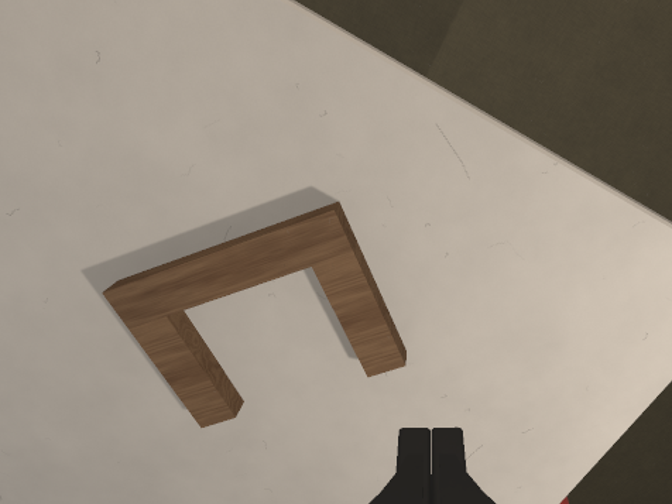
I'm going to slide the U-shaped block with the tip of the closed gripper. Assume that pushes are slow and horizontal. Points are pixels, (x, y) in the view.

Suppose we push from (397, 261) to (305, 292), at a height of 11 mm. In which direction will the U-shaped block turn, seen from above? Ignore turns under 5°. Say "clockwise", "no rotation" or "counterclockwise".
no rotation
